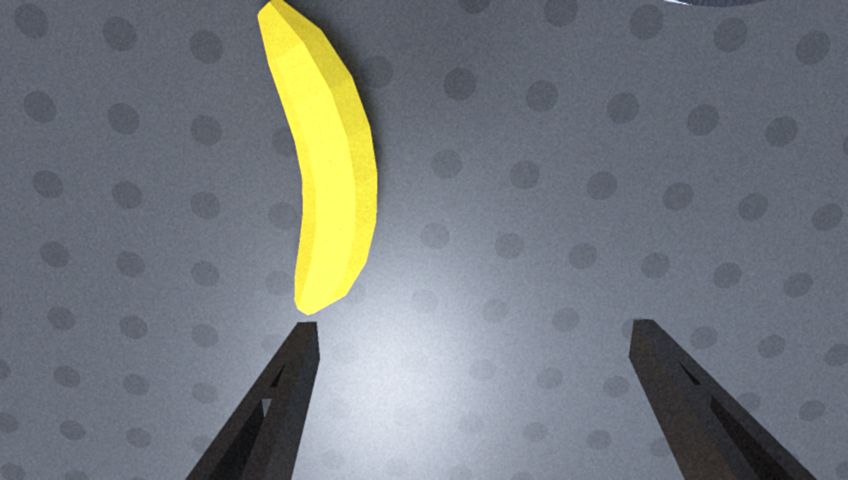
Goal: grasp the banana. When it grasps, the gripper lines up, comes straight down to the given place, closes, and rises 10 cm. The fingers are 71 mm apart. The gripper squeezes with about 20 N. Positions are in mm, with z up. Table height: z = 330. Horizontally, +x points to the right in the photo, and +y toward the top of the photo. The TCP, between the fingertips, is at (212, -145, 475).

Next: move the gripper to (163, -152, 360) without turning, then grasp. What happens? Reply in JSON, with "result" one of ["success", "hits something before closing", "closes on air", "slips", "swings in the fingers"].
{"result": "closes on air"}

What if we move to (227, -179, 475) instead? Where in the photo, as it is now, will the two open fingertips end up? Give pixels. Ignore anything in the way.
(389, 458) and (675, 457)

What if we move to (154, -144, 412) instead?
(169, 229) and (391, 227)

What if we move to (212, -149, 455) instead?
(332, 313) and (605, 311)

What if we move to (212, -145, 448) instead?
(334, 285) and (600, 283)

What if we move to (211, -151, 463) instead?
(324, 332) and (609, 330)

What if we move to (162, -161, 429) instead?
(183, 302) and (416, 300)

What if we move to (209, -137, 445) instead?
(326, 251) and (593, 249)
